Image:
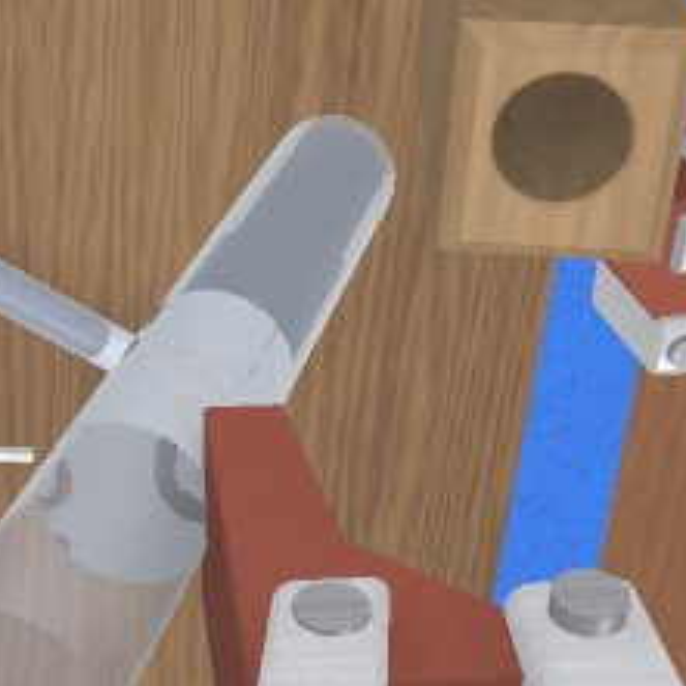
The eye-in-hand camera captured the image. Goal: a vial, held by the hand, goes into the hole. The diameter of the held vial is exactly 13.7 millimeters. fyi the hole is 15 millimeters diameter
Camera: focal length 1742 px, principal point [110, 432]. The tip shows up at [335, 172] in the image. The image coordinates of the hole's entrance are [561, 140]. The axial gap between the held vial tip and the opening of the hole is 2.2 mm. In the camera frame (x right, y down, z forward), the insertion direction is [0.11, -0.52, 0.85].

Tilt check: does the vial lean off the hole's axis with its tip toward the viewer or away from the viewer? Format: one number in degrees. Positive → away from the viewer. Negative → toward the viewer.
+5

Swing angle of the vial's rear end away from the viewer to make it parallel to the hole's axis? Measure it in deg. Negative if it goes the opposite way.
+5

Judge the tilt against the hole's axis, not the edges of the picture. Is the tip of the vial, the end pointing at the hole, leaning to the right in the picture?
Yes

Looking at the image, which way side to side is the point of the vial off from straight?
Right
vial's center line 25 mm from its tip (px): [282, 255]
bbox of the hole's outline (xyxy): [491, 75, 632, 203]
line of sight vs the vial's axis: 22 degrees
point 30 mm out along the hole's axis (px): [595, 259]
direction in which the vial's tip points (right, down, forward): [0.31, -0.45, 0.83]
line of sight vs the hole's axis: 23 degrees
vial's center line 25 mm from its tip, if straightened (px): [334, 271]
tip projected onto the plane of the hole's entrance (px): [335, 164]
